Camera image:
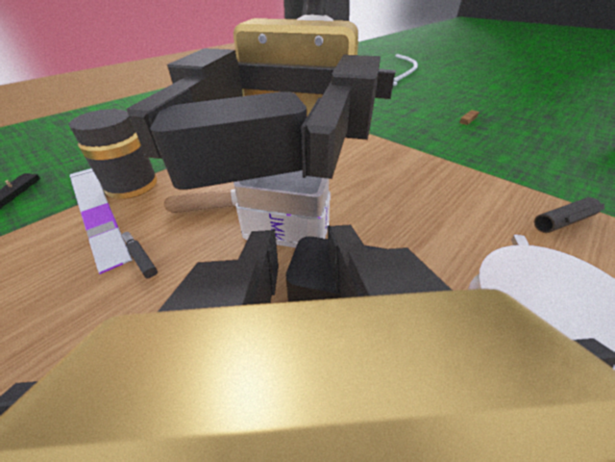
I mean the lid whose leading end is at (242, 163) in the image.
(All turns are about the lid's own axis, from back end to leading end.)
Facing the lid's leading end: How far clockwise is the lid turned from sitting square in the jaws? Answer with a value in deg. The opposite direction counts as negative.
+27
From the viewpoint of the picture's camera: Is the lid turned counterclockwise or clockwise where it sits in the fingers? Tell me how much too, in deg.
27 degrees counterclockwise
